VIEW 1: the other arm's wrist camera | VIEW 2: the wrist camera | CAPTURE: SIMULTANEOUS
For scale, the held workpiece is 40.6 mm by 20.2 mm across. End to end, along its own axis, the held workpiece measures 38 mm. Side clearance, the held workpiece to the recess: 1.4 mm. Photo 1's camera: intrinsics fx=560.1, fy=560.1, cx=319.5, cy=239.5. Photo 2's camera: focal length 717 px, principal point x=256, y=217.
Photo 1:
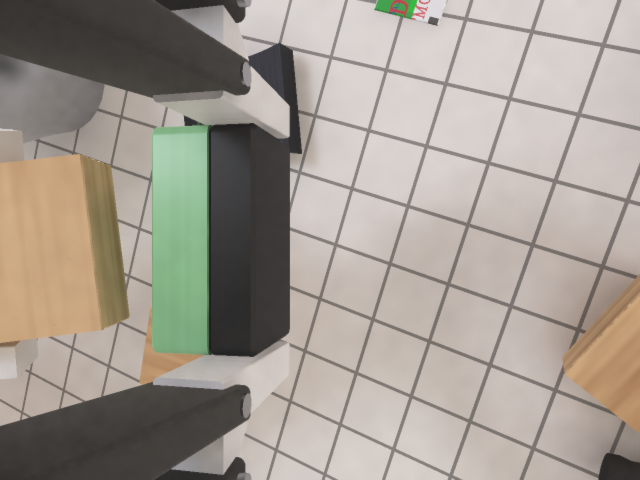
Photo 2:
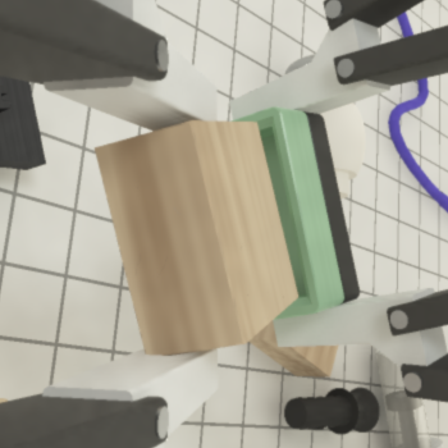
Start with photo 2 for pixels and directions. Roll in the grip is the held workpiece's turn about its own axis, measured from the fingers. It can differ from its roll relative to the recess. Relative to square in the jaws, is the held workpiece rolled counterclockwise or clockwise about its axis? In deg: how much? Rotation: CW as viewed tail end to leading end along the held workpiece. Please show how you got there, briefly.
Across its leading end, its midline runs from x=216, y=132 to x=257, y=304
Square in the fingers, that would run from x=232, y=130 to x=241, y=305
So it's rolled about 11° counterclockwise
Answer: Counterclockwise, 11°

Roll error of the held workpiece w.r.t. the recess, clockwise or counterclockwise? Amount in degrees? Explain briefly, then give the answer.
Across its leading end, its midline runs from x=216, y=132 to x=257, y=304
Matched to the recess, that would run from x=215, y=133 to x=259, y=303
So it's rolled about 1° clockwise
Answer: Clockwise, 1°

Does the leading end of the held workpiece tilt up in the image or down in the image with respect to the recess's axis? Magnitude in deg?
Up, 5°

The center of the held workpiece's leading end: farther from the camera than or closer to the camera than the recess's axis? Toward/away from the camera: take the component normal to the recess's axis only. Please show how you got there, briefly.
Photo 2: leading end at x=237, y=219, recess at x=247, y=220
Photo 1: leading end at x=107, y=241, recess at x=181, y=239
Let g be the gap along the axis, d the offset away from photo 2's camera, and s the offset downward in photo 2
s ≈ -0.5 mm
In photo 2 it looks 2.2 mm out along the axis: 0.54 g + 0.84 d = 2.2
In photo 1 it looks 17.8 mm out along the axis: 0.9 g - 0.42 d - 0.05 s = 17.8
Solving: g = 16.1 mm, d = -7.8 mm
Answer: Closer

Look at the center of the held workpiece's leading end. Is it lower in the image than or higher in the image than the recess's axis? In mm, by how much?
Higher, 0.5 mm

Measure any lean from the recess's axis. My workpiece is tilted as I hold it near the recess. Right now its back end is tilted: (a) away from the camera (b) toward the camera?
b

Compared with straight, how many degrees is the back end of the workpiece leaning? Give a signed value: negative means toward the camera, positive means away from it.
-14°

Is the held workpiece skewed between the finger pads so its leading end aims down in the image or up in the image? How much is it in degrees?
Up, 8°

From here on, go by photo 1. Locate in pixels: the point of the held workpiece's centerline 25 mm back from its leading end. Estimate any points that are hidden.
x=5, y=254

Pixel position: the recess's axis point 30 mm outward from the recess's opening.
x=76, y=239

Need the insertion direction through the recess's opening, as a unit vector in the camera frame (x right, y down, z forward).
[0.98, 0.00, -0.20]

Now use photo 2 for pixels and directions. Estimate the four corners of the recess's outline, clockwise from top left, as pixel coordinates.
x=196, y=149, x=268, y=125, x=303, y=297, x=227, y=310

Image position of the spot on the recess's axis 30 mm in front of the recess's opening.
x=173, y=227

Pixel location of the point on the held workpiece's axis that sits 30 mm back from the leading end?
x=185, y=237

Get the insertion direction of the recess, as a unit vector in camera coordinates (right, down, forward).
[0.53, -0.05, 0.85]

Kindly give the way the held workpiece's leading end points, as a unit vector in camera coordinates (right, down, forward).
[0.31, -0.12, 0.94]

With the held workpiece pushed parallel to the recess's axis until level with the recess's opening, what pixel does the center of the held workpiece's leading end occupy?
x=273, y=215

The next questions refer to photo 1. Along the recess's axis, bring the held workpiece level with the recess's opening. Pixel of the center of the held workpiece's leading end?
x=167, y=241

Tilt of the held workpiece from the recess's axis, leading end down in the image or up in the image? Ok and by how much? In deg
Up, 7°

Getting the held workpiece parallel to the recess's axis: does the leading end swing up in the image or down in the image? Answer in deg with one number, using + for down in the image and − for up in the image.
7
